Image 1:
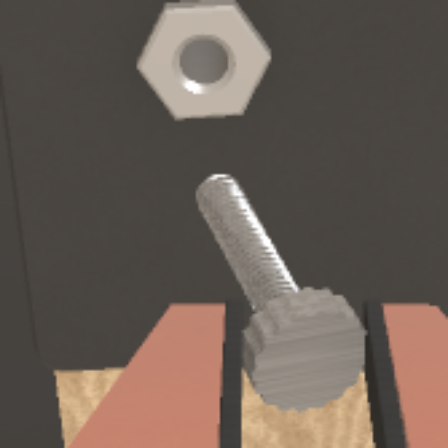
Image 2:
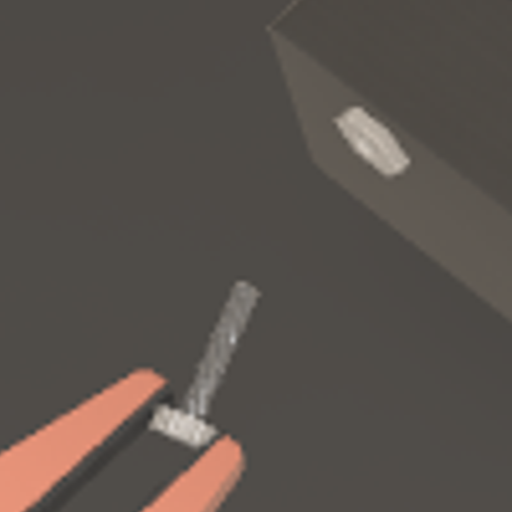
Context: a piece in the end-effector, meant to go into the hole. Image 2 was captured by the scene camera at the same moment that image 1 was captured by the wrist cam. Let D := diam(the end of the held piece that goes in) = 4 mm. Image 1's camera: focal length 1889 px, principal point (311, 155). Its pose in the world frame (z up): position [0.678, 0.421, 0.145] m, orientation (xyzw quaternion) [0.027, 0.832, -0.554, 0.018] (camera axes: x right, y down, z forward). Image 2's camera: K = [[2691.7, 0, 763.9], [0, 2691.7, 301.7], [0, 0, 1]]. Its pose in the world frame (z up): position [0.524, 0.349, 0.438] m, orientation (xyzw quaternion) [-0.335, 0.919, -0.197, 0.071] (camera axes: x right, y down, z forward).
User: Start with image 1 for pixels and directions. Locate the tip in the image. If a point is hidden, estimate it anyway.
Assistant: (217, 192)
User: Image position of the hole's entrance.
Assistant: (203, 64)
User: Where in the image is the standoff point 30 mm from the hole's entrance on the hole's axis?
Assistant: (193, 184)
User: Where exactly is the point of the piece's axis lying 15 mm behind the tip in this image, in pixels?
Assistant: (272, 293)
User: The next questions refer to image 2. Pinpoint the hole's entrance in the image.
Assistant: (366, 147)
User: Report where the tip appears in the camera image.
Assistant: (248, 287)
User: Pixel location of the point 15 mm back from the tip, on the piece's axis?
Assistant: (206, 381)
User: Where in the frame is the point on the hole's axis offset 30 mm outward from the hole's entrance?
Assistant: (224, 287)
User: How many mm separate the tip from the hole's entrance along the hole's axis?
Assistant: 27 mm
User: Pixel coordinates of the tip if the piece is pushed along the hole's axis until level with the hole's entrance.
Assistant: (376, 160)
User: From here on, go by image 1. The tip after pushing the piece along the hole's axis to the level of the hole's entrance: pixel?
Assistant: (223, 81)
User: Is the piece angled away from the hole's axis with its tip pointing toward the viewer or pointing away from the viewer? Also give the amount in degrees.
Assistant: Toward, 9.3 deg
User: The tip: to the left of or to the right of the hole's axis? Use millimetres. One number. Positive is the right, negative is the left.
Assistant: 2
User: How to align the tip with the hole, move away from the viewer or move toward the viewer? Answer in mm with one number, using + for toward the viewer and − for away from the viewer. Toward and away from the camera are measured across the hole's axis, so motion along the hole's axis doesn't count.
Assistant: 2
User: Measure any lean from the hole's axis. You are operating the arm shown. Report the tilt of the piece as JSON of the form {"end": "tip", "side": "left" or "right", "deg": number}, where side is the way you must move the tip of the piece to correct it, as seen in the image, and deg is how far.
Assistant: {"end": "tip", "side": "right", "deg": 19.1}
